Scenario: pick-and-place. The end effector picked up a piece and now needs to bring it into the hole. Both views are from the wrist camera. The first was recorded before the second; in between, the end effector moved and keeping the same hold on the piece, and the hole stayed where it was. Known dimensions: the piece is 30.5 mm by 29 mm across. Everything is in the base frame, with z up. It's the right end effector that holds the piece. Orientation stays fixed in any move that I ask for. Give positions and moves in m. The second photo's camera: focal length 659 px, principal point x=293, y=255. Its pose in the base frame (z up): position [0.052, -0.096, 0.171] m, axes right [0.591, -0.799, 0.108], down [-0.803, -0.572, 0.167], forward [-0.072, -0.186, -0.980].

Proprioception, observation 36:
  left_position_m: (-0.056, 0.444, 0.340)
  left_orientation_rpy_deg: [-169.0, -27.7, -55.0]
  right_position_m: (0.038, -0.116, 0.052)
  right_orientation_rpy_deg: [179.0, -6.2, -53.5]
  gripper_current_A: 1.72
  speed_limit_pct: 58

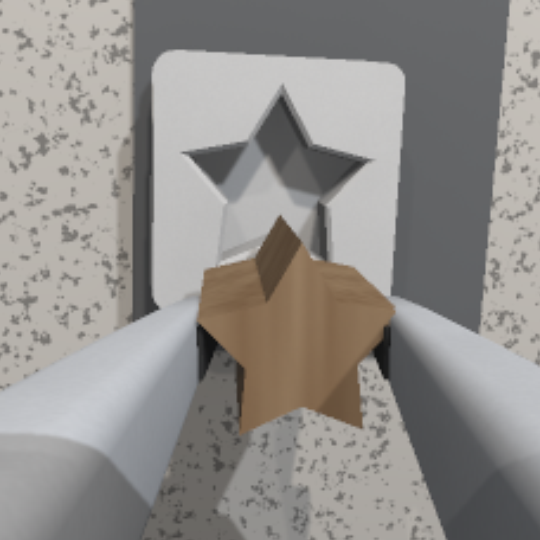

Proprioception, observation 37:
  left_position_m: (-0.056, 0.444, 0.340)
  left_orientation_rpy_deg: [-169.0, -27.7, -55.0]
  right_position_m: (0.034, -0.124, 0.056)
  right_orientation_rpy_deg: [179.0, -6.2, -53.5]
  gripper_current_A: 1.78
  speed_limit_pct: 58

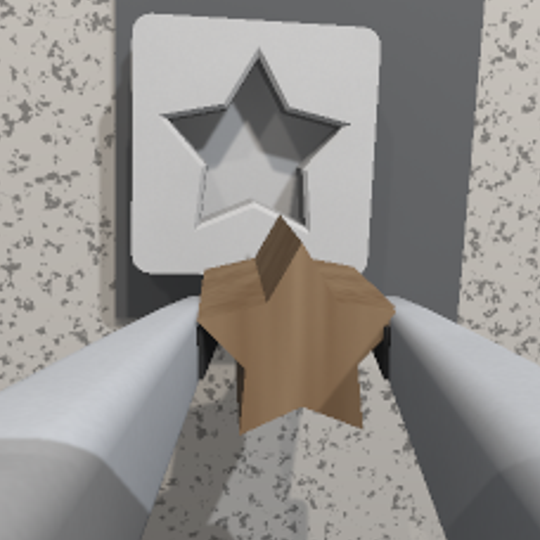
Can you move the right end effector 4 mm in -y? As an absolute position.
(0.034, -0.128, 0.056)
